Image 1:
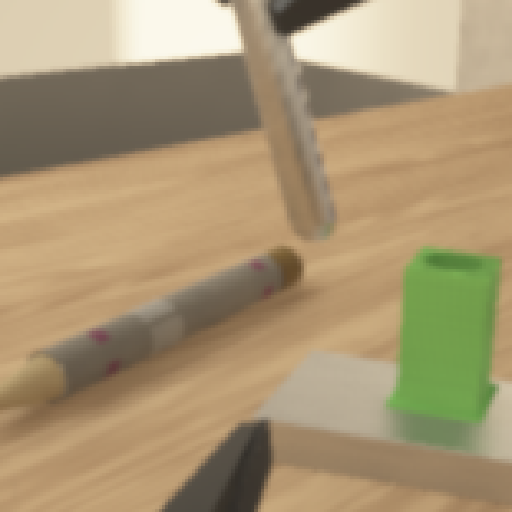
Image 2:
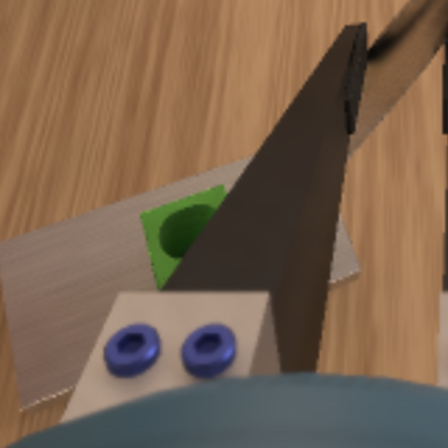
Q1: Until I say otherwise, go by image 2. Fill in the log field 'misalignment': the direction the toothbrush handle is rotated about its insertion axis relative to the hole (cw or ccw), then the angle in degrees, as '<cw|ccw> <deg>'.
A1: cw 23.7
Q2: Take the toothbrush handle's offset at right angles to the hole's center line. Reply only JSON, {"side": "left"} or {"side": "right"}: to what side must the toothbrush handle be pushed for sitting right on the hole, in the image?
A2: {"side": "left"}
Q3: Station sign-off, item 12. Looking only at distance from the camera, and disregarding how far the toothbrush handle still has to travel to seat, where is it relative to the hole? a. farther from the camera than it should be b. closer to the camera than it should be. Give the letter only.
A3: a
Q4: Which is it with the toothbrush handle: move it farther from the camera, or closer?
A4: Move it closer to the camera, 13 mm.
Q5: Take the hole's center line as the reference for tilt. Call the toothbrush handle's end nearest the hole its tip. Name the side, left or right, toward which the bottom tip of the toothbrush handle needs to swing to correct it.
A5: right
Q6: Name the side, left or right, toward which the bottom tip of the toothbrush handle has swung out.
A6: left
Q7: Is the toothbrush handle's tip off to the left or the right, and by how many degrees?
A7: The left, 17.0°
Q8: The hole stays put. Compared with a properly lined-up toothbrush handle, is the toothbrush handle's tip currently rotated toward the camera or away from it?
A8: The tip is rotated 3.5° toward the camera.
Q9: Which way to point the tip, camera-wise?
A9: Away from the camera.
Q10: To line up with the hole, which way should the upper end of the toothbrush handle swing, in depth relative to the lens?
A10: Toward the lens
